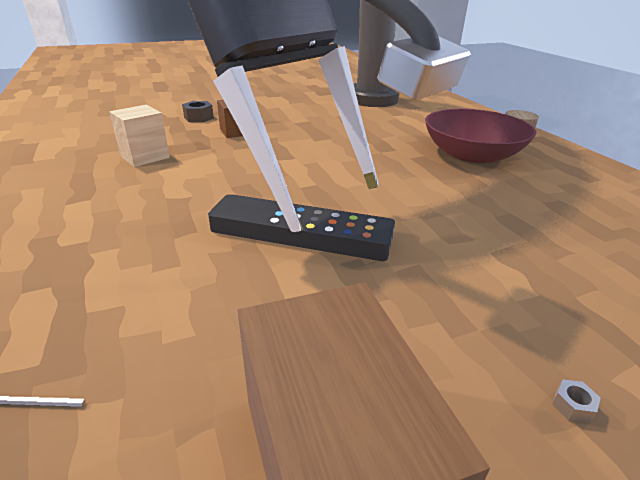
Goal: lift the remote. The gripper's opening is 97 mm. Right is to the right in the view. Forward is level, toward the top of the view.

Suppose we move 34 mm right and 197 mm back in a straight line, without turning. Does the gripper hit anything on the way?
Yes
